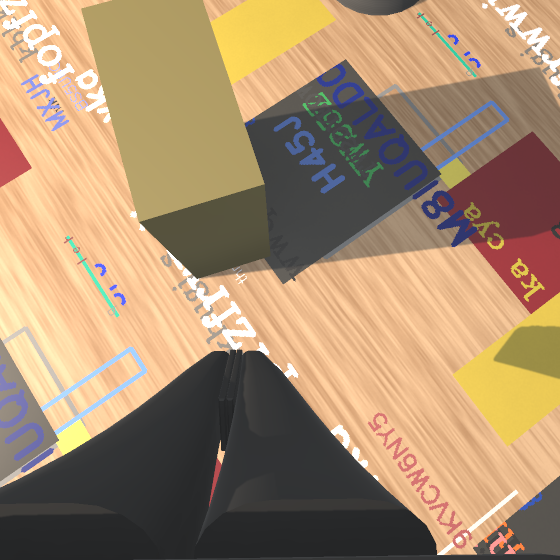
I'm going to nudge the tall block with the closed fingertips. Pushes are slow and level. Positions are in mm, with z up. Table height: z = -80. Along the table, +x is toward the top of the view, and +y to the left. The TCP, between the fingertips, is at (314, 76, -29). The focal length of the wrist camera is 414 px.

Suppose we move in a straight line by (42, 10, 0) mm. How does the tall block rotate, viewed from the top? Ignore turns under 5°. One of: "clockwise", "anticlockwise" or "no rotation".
no rotation

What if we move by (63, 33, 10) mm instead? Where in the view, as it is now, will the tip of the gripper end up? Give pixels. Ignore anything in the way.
(103, 105)

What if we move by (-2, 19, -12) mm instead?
(170, 376)

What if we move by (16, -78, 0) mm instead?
(555, 304)

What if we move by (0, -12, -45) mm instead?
(284, 367)

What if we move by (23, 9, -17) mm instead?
(214, 287)

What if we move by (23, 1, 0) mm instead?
(236, 275)

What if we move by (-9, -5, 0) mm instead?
(258, 410)

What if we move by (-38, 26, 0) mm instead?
(114, 548)
